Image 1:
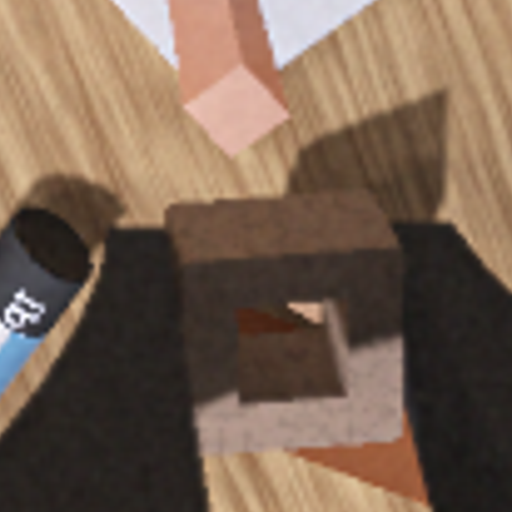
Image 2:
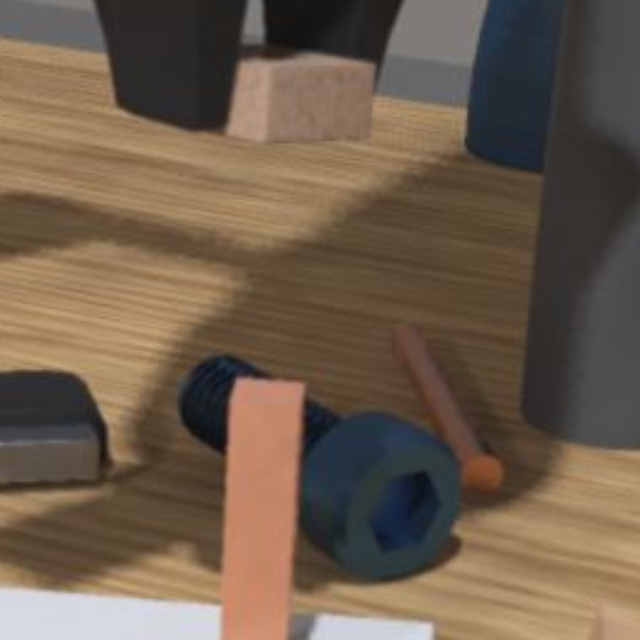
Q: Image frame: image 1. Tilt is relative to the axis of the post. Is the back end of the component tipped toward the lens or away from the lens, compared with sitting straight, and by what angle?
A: Toward the lens, 2°
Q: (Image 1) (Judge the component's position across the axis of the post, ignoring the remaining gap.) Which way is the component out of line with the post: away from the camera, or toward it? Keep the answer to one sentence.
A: It is out of line toward the camera.
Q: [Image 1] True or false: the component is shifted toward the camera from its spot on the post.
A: True
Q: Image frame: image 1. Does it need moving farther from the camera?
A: Yes.
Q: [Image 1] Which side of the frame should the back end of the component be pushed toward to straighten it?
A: Left
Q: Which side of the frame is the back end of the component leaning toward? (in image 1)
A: Right
